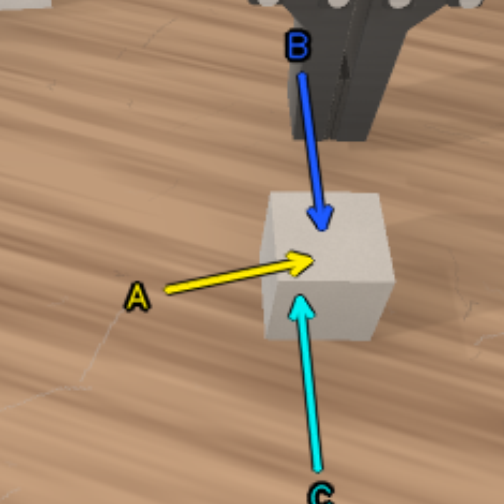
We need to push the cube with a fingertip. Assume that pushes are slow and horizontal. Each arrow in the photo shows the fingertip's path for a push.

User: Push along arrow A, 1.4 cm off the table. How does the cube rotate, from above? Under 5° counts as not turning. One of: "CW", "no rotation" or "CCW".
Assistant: no rotation
